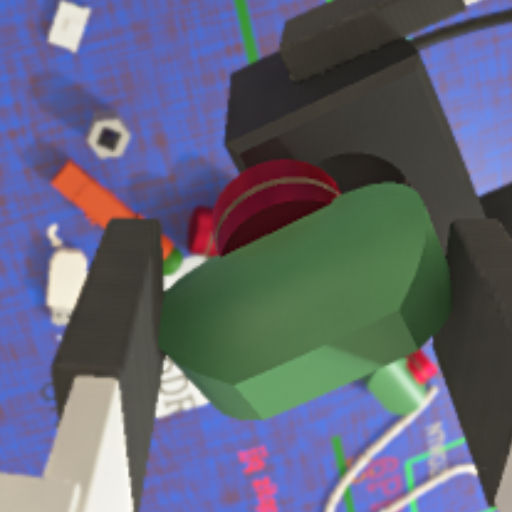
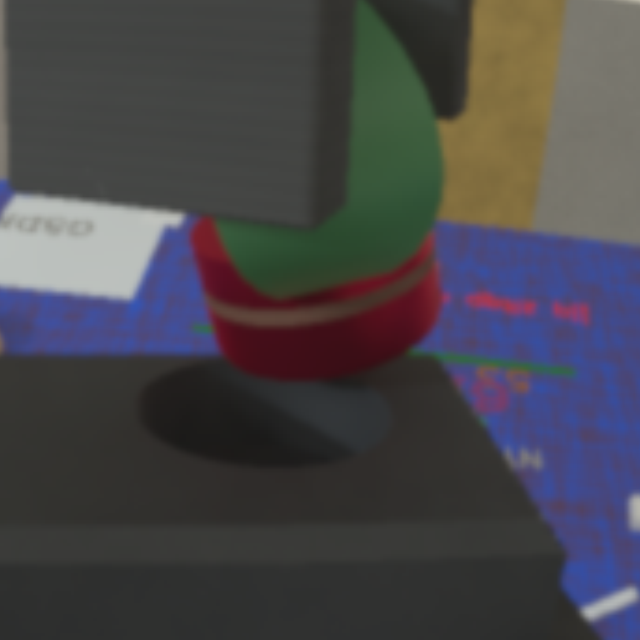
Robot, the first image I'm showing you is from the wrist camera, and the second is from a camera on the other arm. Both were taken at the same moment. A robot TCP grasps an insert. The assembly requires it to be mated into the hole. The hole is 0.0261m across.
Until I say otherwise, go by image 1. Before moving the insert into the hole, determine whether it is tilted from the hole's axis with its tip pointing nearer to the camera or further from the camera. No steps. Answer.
Nearer

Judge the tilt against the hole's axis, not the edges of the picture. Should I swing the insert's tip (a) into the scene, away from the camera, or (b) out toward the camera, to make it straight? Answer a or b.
a

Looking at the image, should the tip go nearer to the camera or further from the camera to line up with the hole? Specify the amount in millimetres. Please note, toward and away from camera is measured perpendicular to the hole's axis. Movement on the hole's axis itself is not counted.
Further, 5.3 mm

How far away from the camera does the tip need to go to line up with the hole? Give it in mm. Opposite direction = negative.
5.3

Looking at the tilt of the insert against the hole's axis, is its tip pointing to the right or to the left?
Left
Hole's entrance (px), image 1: [351, 213]
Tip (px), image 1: [276, 212]
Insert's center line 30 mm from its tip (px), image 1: [313, 323]
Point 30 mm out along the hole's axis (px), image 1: [374, 292]
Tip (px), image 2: [330, 324]
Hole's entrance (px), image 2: [264, 407]
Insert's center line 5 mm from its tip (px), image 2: [322, 284]
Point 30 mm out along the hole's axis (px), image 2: [277, 108]
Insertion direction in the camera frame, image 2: [0.00, 0.92, 0.38]
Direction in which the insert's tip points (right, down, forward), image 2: [0.26, 0.87, 0.43]
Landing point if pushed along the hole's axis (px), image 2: [328, 359]
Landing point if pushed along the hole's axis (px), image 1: [275, 203]

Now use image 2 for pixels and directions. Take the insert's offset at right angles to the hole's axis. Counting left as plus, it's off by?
-6.5 mm

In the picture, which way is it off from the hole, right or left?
right

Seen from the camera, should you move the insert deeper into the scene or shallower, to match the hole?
Shallower
